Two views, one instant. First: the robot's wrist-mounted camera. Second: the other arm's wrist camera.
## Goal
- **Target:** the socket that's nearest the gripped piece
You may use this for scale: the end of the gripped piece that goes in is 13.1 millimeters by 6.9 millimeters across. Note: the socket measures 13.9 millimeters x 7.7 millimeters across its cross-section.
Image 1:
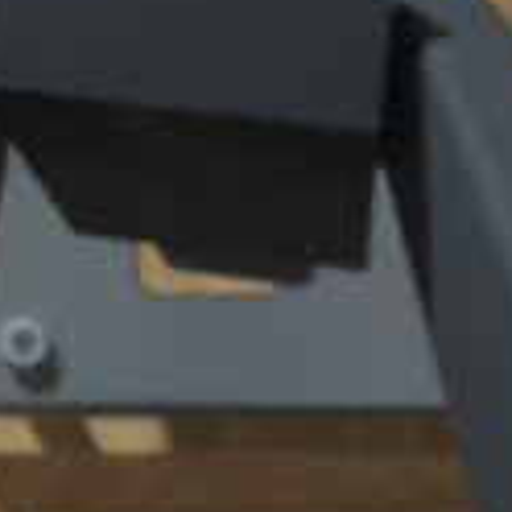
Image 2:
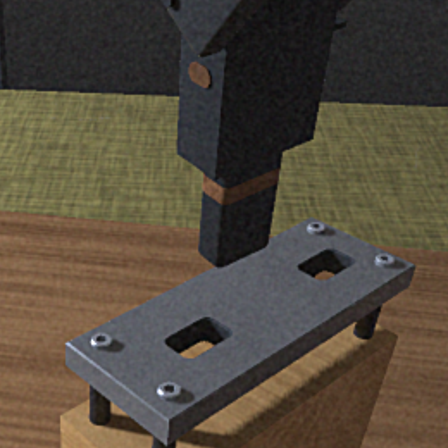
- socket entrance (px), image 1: (210, 250)
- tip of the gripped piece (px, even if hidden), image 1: (242, 237)
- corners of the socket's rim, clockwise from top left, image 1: (139, 209), (280, 210), (283, 291), (138, 290)
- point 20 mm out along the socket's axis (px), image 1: (220, 196)
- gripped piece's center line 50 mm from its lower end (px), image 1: (201, 80)
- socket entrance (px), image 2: (198, 337)
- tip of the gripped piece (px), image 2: (233, 248)
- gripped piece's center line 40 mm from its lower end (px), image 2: (257, 41)
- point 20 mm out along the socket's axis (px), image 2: (208, 257)
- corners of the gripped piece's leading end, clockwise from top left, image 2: (196, 251), (246, 229), (269, 245), (218, 269)
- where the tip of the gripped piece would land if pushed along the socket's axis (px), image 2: (219, 343)
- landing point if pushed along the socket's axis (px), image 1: (228, 296)
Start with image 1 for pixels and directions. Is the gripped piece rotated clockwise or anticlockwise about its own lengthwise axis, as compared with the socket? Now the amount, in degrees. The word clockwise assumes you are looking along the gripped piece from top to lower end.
clockwise, 8°
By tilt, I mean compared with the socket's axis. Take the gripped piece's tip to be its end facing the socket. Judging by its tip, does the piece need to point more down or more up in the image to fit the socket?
down
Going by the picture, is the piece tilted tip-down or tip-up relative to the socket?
tip-up
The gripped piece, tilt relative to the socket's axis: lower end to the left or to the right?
right
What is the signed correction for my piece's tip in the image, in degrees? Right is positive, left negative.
-6°
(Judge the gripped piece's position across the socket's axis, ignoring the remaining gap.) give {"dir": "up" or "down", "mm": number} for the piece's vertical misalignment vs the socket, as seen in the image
{"dir": "down", "mm": 4.3}
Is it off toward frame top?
No
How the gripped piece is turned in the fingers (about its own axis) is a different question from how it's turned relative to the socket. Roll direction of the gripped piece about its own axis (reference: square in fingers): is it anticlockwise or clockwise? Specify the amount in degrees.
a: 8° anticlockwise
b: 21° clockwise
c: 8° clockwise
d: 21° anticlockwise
c
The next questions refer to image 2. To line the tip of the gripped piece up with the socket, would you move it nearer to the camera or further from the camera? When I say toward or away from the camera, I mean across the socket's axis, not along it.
further
